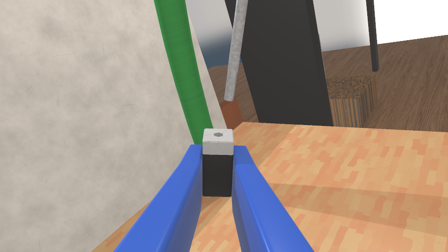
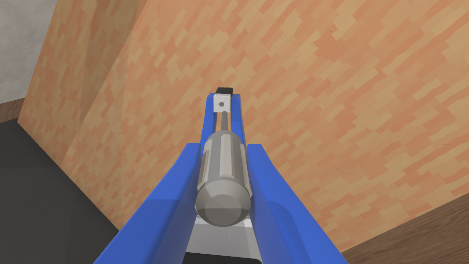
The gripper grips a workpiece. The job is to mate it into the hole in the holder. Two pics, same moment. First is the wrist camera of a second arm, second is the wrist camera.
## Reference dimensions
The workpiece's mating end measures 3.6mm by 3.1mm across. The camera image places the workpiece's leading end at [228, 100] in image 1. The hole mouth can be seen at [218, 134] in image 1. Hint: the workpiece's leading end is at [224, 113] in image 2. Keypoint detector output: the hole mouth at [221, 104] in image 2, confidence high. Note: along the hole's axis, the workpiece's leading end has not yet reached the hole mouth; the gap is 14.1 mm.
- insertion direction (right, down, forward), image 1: [-0.03, 0.92, 0.39]
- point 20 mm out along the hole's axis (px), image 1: [219, 82]
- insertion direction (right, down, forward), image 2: [0.08, -0.37, 0.92]
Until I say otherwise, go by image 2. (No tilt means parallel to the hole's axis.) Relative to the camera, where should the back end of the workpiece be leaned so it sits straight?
Away from the camera
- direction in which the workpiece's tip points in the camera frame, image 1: [-0.12, 0.93, 0.36]
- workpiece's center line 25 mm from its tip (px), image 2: [224, 126]
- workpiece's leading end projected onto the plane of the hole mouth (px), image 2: [226, 106]
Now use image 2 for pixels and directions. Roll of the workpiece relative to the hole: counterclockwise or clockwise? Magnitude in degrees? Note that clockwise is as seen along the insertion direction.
Can't tell exactly from this view: somewhere between 33.0 degrees clockwise and 13.0 degrees counterclockwise. I'd look again from closer, or from another side.
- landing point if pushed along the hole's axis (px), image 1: [227, 136]
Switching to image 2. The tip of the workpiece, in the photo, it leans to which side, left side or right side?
left
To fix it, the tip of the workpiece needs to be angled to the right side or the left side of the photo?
It needs to be angled to the right side.
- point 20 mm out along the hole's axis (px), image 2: [218, 113]
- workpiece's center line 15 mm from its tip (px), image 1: [234, 56]
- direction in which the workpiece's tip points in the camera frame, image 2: [-0.02, -0.34, 0.94]
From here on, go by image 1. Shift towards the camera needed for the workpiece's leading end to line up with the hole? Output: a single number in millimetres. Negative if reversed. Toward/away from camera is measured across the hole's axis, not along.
-1.3
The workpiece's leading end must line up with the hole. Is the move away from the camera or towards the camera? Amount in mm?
1.3 mm away
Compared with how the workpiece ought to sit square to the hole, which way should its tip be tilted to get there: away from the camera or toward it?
Away from the camera
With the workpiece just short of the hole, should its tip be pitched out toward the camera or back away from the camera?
Back away from the camera
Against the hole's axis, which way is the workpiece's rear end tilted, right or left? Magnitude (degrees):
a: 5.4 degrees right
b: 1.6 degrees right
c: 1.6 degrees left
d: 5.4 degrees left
a
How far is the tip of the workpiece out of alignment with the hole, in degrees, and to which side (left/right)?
5.4 degrees, left
